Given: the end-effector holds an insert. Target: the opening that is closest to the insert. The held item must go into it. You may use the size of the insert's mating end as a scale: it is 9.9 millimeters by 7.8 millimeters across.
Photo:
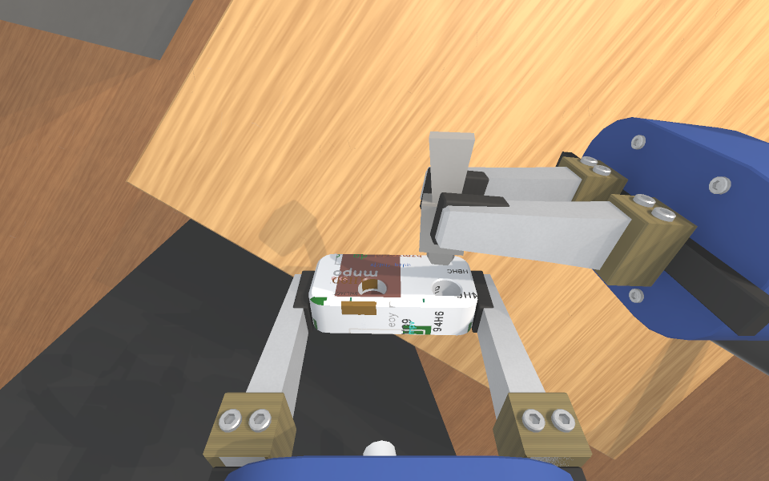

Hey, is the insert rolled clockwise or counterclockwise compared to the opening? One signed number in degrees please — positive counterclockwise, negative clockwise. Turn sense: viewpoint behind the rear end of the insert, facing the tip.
-8
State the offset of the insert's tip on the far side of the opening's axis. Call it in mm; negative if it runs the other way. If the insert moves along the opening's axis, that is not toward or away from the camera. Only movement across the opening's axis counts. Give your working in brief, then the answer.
Tip at [439, 261], opening at [446, 288]
Gap along the axis ≈ 11.5 mm
Pushed straight in, it lands at [437, 285]
Its miss has a component of 2.1 px away from the camera
Scale that way ≈ 1.77 px/mm
Offset = 2.1 / 1.77 = 1.2 mm
Final answer: +1.2
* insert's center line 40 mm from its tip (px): [449, 155]
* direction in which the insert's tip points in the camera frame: [0.01, 0.83, 0.56]
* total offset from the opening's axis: 3.9 mm
